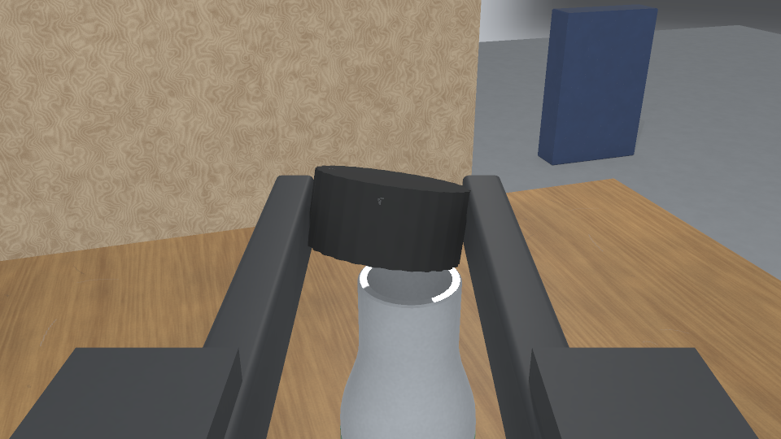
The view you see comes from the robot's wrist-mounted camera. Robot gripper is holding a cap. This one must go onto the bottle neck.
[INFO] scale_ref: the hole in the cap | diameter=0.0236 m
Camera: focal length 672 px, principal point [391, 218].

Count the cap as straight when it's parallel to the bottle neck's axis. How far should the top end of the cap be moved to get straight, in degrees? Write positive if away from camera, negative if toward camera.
-17°
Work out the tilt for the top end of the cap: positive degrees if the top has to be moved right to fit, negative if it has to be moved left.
-8°
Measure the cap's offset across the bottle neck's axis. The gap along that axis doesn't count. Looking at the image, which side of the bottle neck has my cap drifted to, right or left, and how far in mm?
Left, 5.3 mm
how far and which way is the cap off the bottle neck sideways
5.3 mm left
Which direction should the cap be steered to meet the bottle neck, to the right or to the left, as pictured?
It should be steered to the right.
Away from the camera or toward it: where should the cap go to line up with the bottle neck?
Away from it
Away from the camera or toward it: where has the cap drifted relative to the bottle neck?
Toward it
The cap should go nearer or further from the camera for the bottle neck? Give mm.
Further, 7.2 mm.
